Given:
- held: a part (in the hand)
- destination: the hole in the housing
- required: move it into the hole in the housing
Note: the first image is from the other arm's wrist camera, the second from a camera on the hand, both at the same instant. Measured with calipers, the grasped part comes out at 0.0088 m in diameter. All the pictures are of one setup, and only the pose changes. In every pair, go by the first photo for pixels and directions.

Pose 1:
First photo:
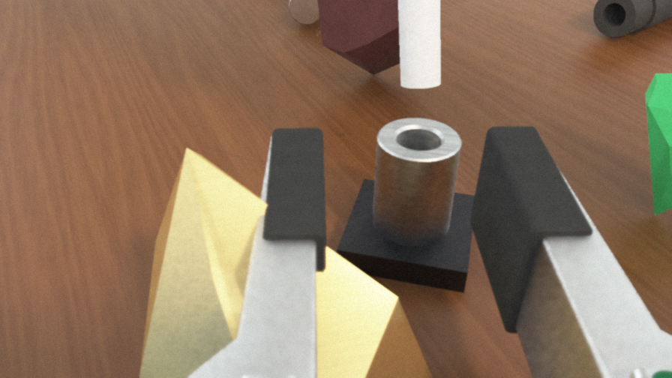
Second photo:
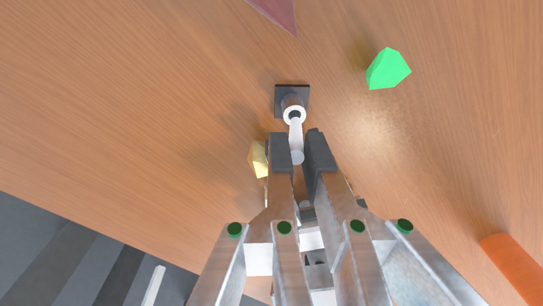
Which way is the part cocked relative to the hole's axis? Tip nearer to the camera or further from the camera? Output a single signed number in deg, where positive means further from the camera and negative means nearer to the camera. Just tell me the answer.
-13
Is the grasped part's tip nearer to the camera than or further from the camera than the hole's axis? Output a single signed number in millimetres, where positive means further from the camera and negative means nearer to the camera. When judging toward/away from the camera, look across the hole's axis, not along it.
1.4
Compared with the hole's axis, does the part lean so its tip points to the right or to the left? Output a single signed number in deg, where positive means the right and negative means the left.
7
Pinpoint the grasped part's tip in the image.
(420, 84)

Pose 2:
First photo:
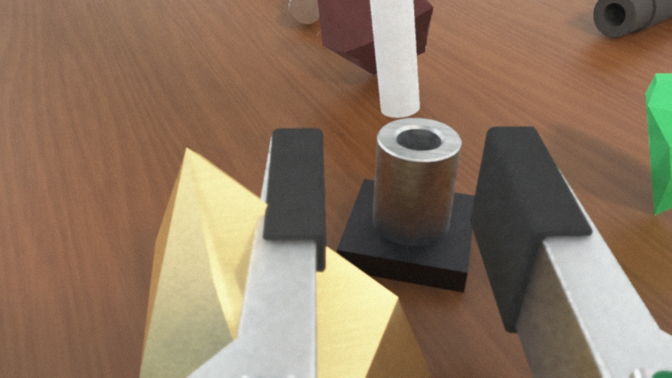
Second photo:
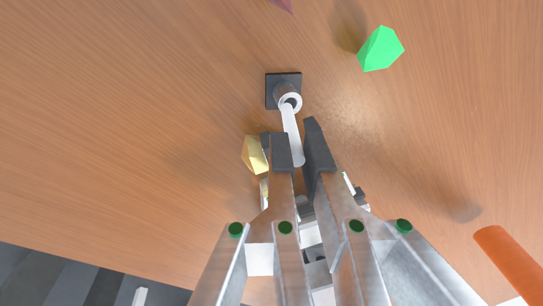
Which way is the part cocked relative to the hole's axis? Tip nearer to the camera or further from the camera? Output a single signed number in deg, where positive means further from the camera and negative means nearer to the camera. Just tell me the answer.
0
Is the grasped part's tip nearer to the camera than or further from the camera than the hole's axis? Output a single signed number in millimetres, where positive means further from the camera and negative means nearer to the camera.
0.7
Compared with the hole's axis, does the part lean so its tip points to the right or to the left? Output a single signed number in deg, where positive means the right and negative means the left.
8
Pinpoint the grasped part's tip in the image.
(400, 108)
